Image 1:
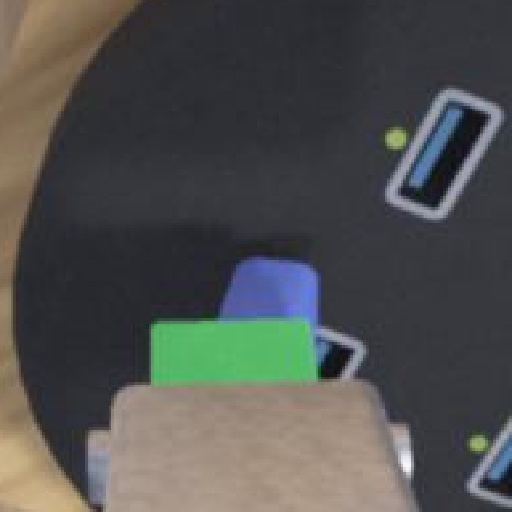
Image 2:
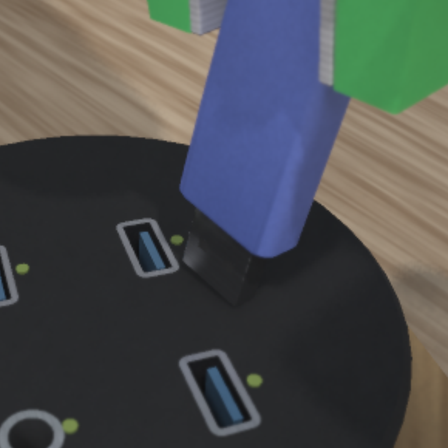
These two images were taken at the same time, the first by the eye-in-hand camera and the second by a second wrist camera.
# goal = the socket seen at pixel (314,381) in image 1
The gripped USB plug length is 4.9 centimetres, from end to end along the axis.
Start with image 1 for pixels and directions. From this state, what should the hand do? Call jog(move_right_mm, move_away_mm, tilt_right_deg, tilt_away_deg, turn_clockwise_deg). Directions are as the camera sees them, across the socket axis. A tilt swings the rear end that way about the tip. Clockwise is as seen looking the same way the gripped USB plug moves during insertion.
jog(2.9, 13.7, 6, 6, 22)
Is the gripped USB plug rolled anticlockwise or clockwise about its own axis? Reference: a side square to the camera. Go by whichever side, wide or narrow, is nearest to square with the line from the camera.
anticlockwise
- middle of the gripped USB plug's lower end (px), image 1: [292, 284]
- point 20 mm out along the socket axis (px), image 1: [310, 501]
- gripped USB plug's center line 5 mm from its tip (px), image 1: [285, 307]
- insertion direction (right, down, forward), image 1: [0.08, -0.59, 0.81]
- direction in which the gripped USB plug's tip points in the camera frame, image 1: [0.20, -0.50, 0.85]
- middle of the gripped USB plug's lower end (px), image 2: [217, 279]
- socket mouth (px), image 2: [146, 246]
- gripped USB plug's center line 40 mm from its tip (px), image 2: [290, 40]
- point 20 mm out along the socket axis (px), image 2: [149, 139]
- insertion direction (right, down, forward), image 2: [-0.13, 0.76, 0.63]
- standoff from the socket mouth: 0.9 mm
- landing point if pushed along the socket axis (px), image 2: [217, 283]
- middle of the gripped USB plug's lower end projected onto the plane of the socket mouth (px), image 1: [292, 279]
